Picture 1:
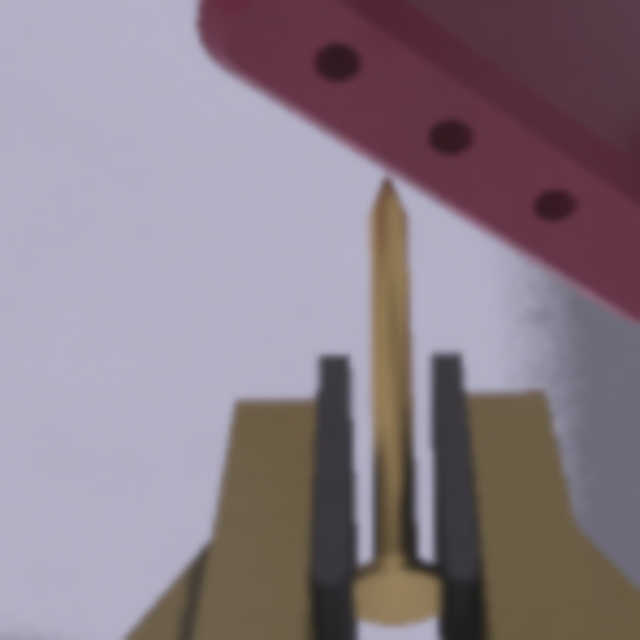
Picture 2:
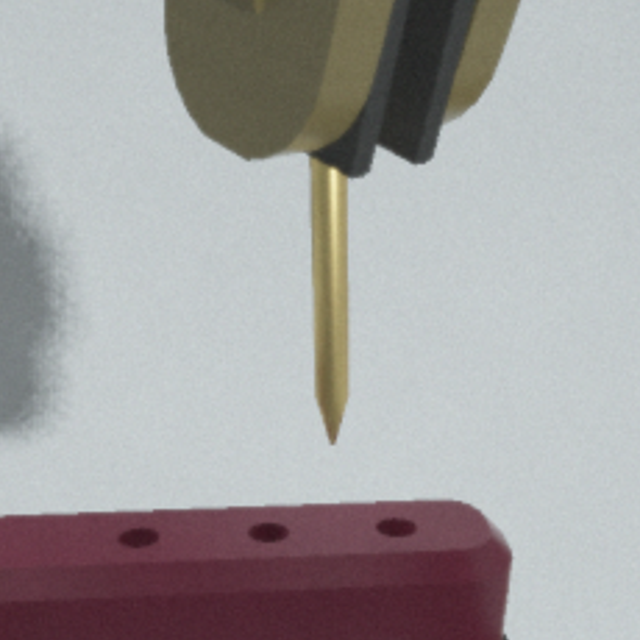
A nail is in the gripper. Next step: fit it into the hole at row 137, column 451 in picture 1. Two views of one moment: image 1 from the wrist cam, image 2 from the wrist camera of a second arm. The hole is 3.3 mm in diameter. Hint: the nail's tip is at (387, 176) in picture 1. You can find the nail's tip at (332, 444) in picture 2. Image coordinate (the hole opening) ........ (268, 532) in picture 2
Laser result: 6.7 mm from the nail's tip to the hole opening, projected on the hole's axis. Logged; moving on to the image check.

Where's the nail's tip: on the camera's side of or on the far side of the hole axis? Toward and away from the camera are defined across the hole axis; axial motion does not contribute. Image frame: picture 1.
camera's side

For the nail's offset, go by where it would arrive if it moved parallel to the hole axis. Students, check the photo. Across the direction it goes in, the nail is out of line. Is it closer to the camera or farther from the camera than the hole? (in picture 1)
Closer

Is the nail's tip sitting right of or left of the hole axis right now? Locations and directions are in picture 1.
left

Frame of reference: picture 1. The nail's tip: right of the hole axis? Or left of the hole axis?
left

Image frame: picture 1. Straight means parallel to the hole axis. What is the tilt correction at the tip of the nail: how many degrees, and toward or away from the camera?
3° away from the camera

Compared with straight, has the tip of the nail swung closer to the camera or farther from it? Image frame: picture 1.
closer
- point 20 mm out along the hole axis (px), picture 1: (465, 346)
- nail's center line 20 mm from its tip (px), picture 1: (392, 416)
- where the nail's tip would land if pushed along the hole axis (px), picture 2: (330, 523)
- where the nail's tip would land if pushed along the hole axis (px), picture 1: (385, 111)

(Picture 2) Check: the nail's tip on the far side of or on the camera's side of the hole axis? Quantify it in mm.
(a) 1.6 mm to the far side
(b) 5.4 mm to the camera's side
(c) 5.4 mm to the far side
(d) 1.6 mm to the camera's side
a

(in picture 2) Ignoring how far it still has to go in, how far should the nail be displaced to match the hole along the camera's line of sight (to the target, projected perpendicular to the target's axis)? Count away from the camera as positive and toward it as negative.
-1.6 mm
